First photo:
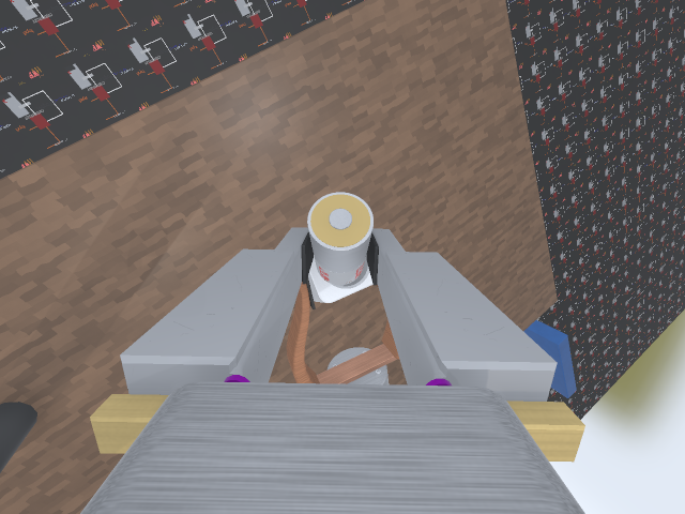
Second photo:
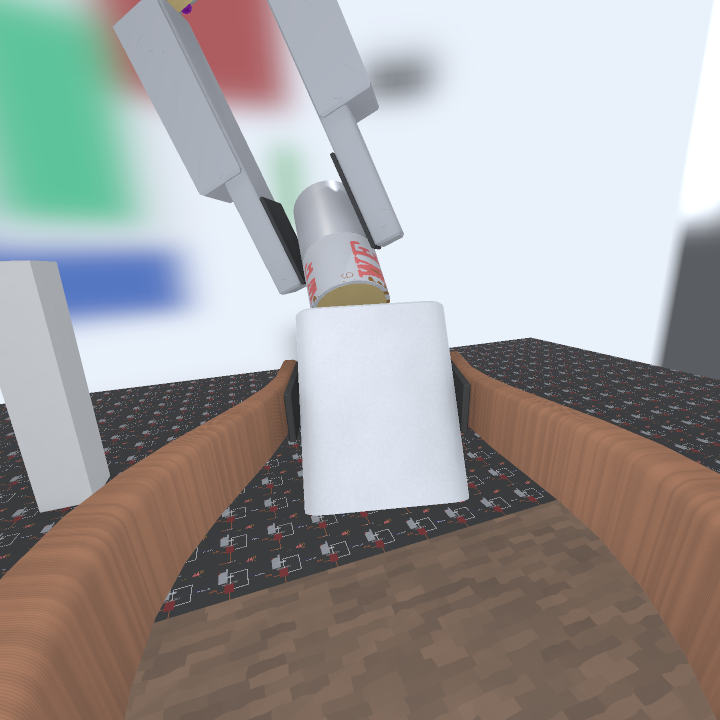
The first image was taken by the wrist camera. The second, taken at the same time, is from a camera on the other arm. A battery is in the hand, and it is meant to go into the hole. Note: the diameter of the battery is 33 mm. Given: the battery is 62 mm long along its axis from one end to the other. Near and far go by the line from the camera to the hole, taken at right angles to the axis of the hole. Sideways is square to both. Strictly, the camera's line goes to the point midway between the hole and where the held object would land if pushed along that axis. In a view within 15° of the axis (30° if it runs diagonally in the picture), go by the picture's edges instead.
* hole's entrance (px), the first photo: (345, 261)
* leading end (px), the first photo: (339, 262)
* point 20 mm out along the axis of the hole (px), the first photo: (353, 257)
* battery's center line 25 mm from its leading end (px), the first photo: (340, 248)
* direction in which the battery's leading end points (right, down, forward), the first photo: [0.00, 0.40, 0.92]
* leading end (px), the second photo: (351, 308)
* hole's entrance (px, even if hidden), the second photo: (368, 323)
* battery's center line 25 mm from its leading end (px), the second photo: (340, 264)
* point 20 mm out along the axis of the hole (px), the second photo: (364, 277)
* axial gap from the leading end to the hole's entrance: 7.1 mm
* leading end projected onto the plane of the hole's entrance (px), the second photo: (352, 325)
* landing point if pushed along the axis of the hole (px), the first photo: (337, 263)

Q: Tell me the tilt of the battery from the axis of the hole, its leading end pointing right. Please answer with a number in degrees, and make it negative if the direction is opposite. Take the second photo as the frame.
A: 8

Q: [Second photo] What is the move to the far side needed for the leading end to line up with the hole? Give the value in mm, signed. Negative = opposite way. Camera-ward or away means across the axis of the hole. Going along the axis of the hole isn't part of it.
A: -0.5

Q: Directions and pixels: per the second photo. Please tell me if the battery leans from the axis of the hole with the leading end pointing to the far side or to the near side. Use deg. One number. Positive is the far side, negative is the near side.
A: -17
